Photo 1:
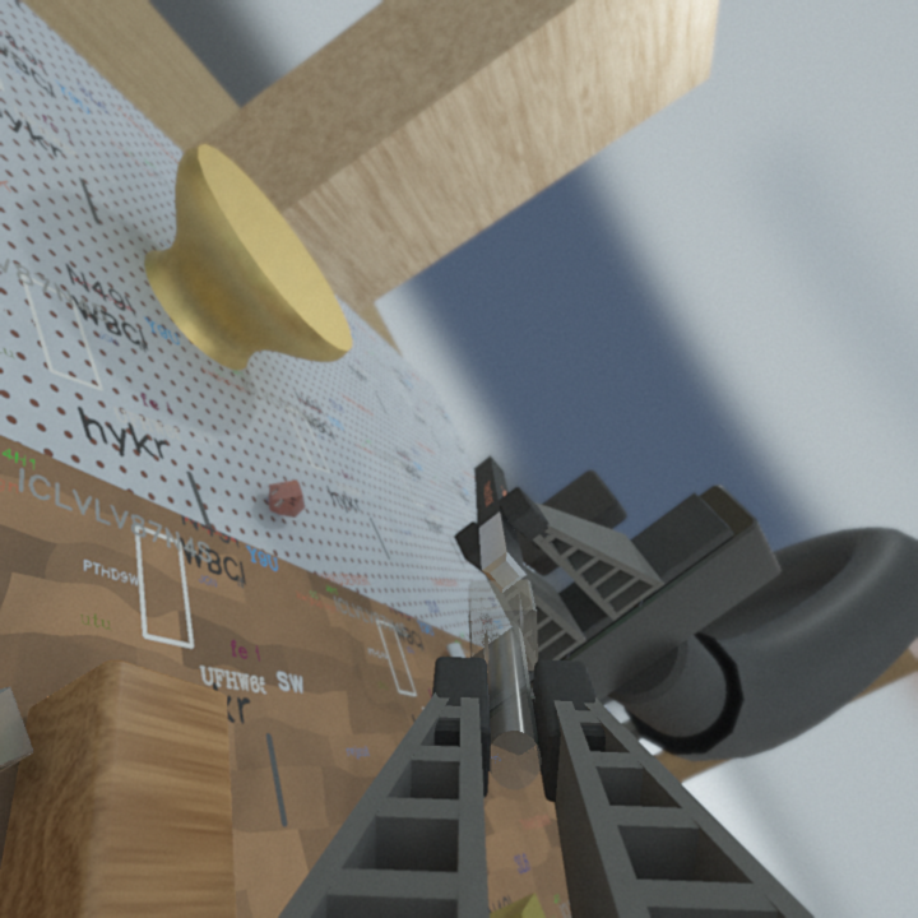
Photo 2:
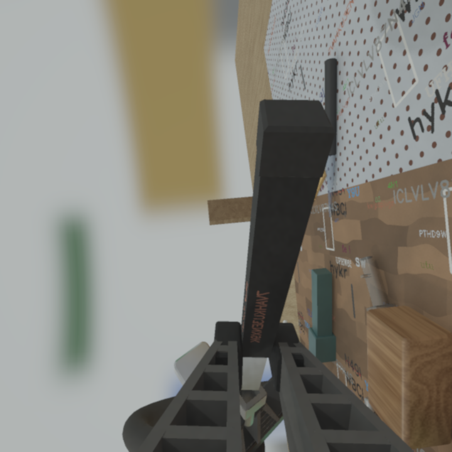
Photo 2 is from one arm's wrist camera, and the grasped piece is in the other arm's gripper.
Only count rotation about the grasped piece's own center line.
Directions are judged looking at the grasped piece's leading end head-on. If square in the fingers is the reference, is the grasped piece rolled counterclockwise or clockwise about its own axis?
clockwise
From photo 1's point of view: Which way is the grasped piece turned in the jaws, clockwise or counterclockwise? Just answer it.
counterclockwise
